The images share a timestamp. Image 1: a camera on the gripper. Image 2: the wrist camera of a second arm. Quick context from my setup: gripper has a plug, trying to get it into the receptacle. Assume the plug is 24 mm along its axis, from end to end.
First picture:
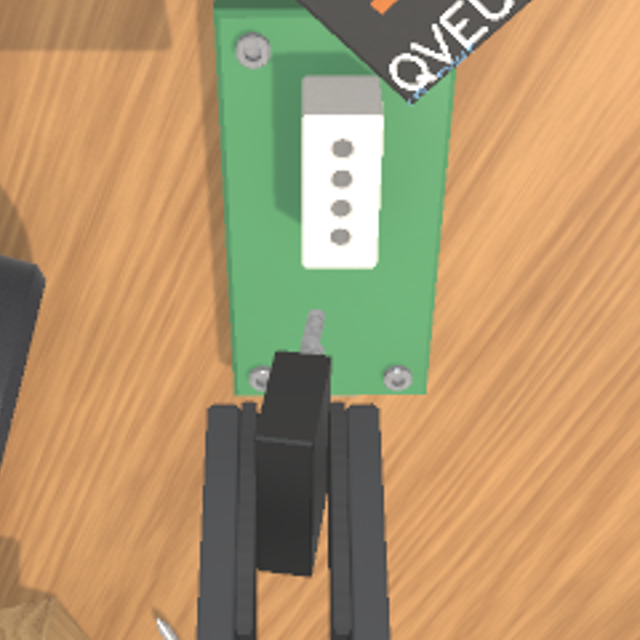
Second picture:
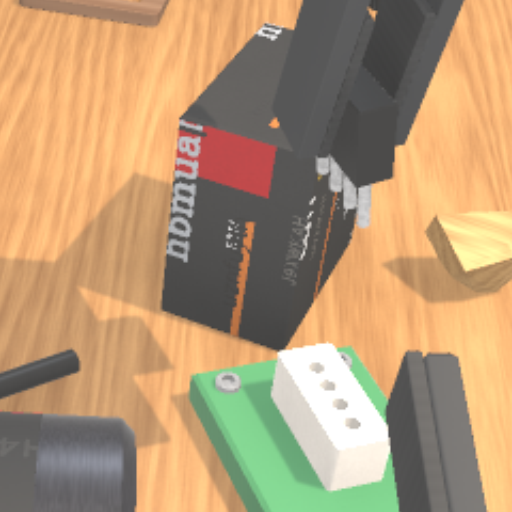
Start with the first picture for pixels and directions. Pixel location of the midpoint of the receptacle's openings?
(341, 195)
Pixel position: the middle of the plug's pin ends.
(315, 365)
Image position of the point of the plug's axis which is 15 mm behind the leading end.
(296, 454)
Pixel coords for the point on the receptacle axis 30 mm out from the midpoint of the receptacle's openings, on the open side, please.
(348, 326)
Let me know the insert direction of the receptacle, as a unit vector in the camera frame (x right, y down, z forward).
[0.00, -0.68, 0.73]
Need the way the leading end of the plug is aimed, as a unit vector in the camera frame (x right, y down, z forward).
[0.16, -0.68, 0.72]
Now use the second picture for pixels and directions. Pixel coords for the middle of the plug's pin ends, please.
(342, 196)
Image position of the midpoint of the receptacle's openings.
(334, 393)
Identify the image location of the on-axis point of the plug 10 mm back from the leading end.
(344, 146)
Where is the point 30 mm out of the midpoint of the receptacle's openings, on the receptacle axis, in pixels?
(363, 262)
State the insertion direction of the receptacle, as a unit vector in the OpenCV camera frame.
[-0.05, 0.75, 0.66]
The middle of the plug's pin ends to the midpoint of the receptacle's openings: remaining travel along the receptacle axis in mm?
42 mm
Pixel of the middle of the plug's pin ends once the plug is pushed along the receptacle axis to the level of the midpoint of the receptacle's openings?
(304, 384)
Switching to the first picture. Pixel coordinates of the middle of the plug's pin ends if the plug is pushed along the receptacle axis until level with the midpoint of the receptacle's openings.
(312, 173)
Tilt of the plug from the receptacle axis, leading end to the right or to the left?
right
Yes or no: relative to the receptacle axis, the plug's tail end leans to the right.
no
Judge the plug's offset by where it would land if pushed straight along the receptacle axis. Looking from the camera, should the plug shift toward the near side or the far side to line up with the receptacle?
Far side
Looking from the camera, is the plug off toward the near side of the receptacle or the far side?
Near side
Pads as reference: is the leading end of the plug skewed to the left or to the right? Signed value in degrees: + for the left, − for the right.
-9
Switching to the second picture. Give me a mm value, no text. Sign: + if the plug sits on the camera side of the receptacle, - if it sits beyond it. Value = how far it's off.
-1
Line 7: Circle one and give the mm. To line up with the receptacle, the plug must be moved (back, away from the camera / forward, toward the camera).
Forward, toward the camera, 1 mm
